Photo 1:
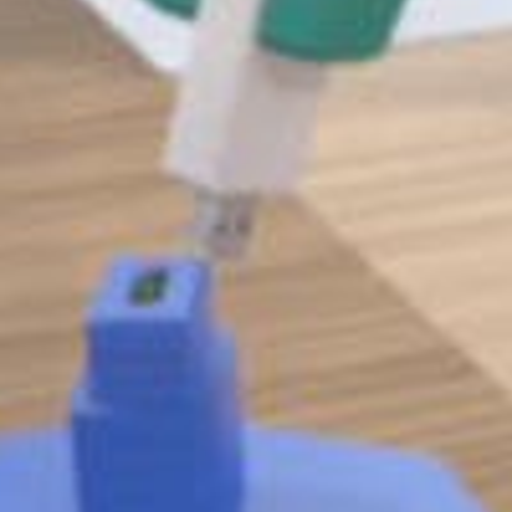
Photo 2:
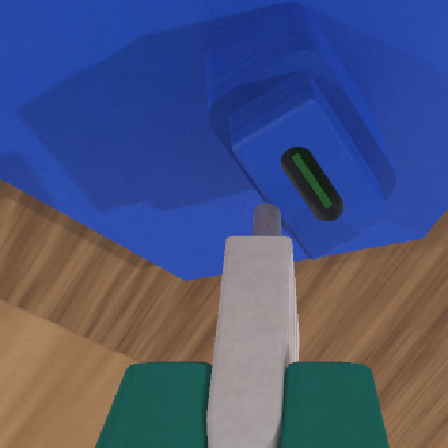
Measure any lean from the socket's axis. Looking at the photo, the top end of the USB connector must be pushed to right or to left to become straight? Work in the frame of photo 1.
left

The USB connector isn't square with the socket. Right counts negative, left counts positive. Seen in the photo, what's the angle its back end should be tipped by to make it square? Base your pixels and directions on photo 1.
17.2°

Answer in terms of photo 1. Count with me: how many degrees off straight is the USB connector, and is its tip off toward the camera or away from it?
9.4 degrees, toward the camera.

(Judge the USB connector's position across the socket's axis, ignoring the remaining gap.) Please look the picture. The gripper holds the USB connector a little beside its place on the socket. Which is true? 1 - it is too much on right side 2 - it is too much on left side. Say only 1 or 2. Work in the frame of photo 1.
1
